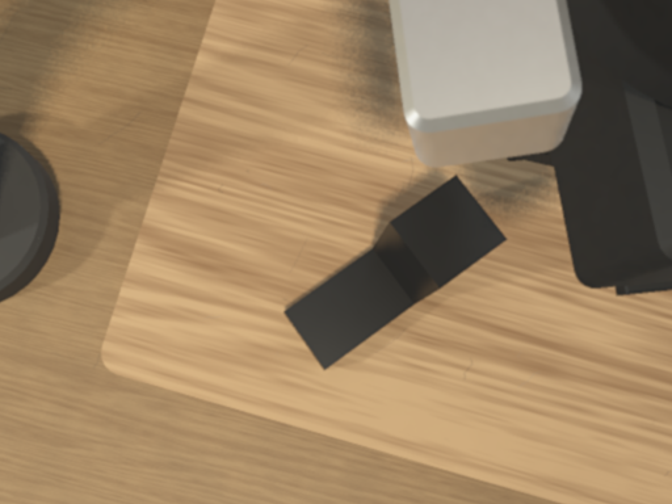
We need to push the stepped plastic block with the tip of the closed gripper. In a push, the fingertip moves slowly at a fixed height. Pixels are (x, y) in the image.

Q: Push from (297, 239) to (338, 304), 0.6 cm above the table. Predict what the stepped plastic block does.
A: It slides, and turns counterclockwise by about 25° (seen from above).
